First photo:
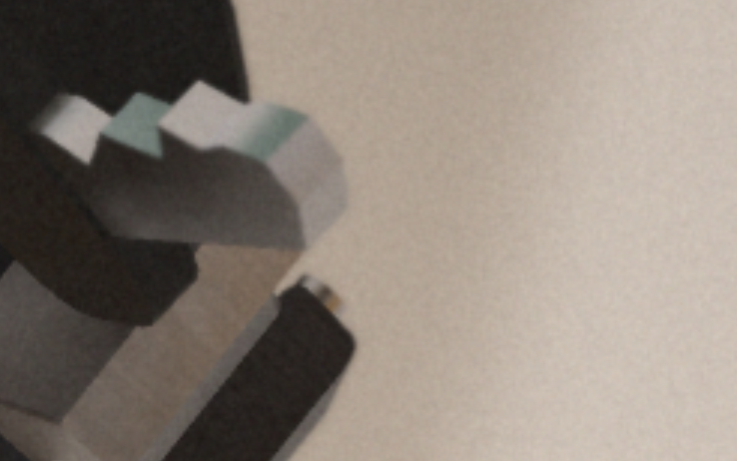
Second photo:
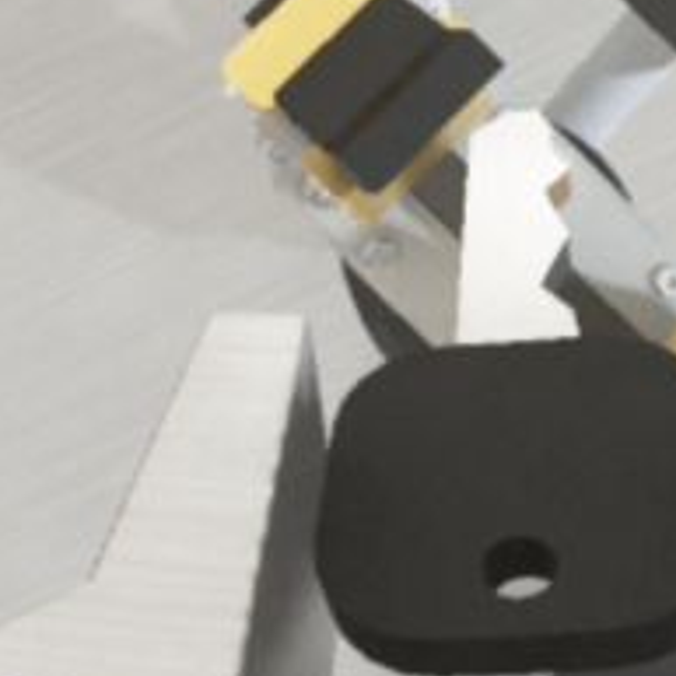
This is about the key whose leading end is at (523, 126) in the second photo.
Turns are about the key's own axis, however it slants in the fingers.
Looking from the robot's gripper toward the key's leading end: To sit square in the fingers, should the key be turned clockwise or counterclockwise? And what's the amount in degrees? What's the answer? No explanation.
clockwise, 6°
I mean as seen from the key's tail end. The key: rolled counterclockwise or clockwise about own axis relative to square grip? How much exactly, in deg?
counterclockwise, 6°
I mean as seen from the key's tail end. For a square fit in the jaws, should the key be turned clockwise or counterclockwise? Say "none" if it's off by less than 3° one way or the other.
clockwise
